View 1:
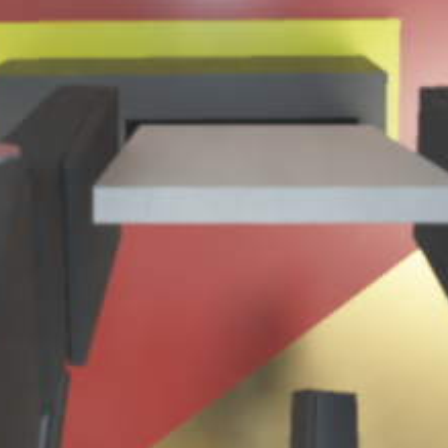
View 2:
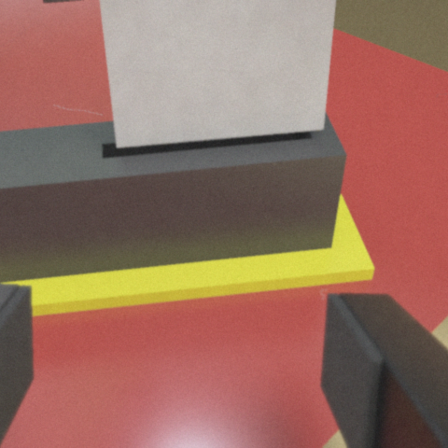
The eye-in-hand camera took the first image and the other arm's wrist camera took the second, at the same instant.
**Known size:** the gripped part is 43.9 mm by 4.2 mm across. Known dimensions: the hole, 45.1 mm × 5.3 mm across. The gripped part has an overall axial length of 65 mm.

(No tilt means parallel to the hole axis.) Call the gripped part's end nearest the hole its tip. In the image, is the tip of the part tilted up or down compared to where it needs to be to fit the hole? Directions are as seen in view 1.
down
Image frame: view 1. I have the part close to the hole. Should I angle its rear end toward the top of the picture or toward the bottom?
Bottom
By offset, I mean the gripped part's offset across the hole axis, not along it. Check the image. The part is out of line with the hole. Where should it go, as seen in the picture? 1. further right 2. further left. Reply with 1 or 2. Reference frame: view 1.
2
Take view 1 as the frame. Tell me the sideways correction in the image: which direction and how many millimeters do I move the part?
Left, 2.7 mm
